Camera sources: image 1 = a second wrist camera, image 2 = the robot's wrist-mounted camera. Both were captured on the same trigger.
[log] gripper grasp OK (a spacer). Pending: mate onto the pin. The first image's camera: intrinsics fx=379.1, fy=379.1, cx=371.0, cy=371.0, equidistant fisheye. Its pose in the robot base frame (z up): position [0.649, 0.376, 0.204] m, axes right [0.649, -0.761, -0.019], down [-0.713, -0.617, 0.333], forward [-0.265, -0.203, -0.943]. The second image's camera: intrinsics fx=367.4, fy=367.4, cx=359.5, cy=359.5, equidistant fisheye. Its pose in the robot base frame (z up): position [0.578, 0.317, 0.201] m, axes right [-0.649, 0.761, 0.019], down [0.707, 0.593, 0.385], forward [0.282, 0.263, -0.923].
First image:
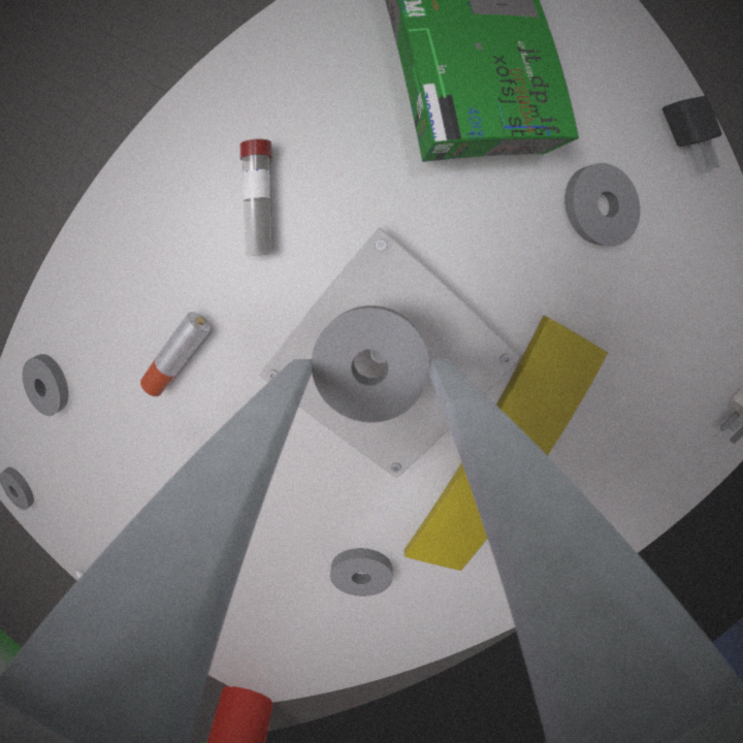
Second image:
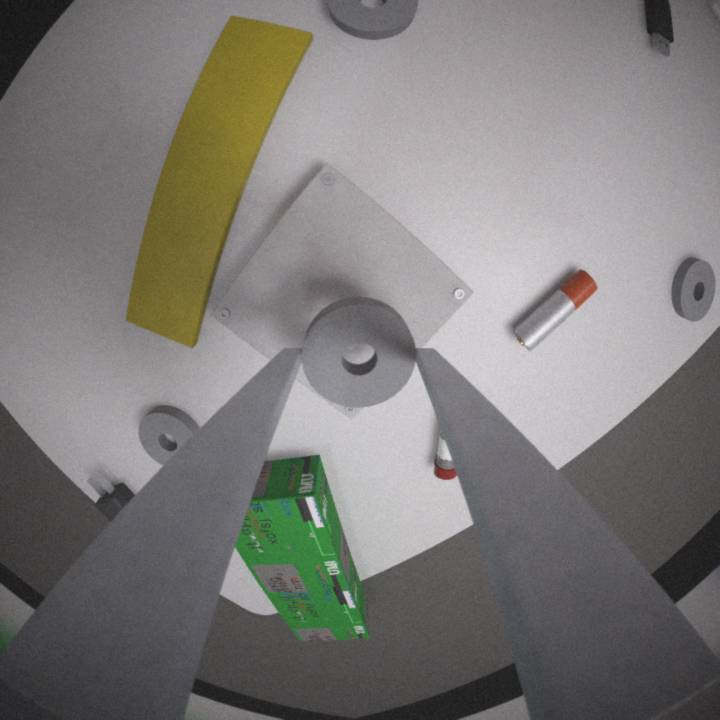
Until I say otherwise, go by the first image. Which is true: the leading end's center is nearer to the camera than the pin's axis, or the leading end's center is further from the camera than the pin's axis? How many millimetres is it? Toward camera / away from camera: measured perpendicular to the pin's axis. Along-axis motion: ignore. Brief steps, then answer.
The first image: leading end at (371, 361), pin at (380, 354)
The second image: leading end at (358, 348), pin at (348, 340)
Let g be the gap along the axis, d the offset away from the first image's camera, and s the offset to the right in the first image
s ≈ -3.5 mm
In the first image it looks 2.5 mm out along the axis: 0.29 g + 0.96 d + 0.04 s = 2.5
In the second image it looks 2.8 mm out along the axis: 0.34 g - 0.94 d + 0.02 s = 2.8
Solving: g = 8.7 mm, d = 0.1 mm
Answer: further, 0.1 mm
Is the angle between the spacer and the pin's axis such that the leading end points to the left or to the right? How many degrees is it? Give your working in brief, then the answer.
Leading end at (371, 361)
10 mm back along its center line: (369, 368)
If it were straight, that would be at (370, 370)
The difference has a component of 1.2 px to the left
At about 2.94 px/mm, that's 1.2 / 2.94 = 0.4 mm
Its rear end leans asin(0.4 / 10) = 2° that way, so its leading end points to the right
Answer: right, 2°
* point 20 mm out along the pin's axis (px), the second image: (348, 360)
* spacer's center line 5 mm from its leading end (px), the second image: (358, 354)
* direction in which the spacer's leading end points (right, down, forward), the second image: [-0.06, -0.44, 0.90]
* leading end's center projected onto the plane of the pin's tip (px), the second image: (357, 340)
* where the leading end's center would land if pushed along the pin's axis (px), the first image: (371, 354)
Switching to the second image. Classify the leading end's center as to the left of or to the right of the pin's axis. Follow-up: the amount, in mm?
right, 3.5 mm
